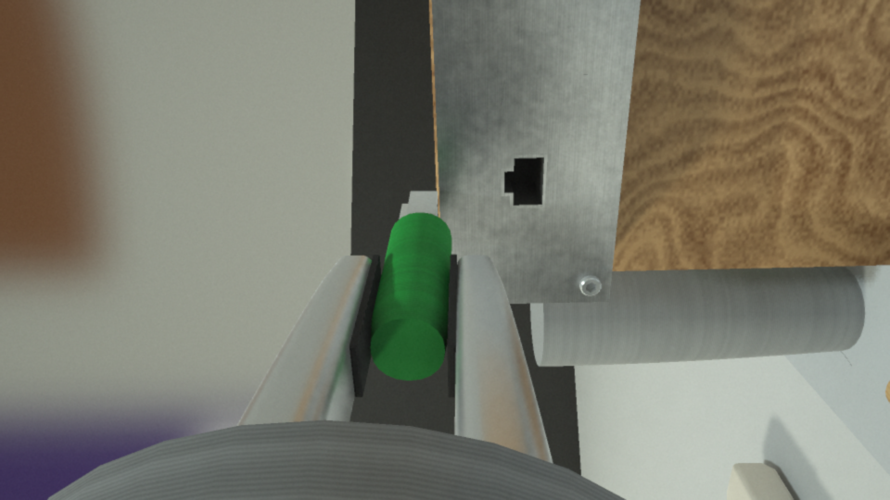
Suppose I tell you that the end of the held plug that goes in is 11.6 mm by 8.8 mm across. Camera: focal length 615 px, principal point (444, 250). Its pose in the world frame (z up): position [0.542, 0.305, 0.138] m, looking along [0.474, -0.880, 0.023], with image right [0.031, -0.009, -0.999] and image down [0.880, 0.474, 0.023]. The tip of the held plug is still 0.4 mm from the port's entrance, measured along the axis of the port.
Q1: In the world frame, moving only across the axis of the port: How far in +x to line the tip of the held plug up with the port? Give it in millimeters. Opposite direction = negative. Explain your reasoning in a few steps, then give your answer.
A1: Move right ≈ 25.9 mm, along [-0.08, 0.00, -1.00]
Move away from the camera ≈ -5.2 mm, along [1.00, 0.03, -0.08]
x: 25.9 × -0.08 + -5.2 × 1.0 = -7.3 mm
Answer: -7.3
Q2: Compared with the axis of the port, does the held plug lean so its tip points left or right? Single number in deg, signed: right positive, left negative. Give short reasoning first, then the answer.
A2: Tip at (424, 212)
50 mm back along its center line: (410, 331)
If it were straight, that would be at (413, 324)
The difference has a component of 4.8 px left
At about 5.64 px/mm, that's 4.8 / 5.64 = 0.9 mm
Its rear end leans asin(0.9 / 50) = 1° that way, so its tip points right
Answer: 1
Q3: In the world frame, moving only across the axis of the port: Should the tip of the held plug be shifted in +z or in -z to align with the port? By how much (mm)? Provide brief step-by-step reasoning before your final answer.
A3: Move right ≈ 25.9 mm, along [-0.08, 0.00, -1.00]
Move away from the camera ≈ -5.2 mm, along [1.00, 0.03, -0.08]
z: 25.9 × -1.0 + -5.2 × -0.08 = -25.5 mm
Answer: -z, 25.5 mm
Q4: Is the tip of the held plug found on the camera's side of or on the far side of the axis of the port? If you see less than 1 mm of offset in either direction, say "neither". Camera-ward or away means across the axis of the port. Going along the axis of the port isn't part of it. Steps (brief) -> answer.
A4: Tip at (424, 212), port at (528, 181)
Gap along the axis ≈ 0.4 mm
Pushed straight in, it lands at (424, 211)
Its miss has a component of 19.5 px away from the camera
Scale that way ≈ 3.78 px/mm
Offset = 19.5 / 3.78 = 5.2 mm
Answer: Far side
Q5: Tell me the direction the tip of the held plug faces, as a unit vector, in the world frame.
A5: [0.00, -1.00, -0.01]
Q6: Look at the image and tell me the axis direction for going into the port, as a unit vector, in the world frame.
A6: [0.03, -1.00, 0.00]
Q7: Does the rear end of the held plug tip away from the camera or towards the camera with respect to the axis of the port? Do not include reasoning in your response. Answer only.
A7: Away
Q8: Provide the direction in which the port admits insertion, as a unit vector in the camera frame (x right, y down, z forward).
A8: [0.01, -0.45, 0.89]
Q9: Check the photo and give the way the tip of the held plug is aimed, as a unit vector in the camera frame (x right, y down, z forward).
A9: [0.02, -0.48, 0.88]
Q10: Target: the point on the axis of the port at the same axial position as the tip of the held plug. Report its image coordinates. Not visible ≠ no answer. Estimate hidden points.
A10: (528, 182)
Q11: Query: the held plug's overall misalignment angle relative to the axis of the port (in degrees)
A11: 2°
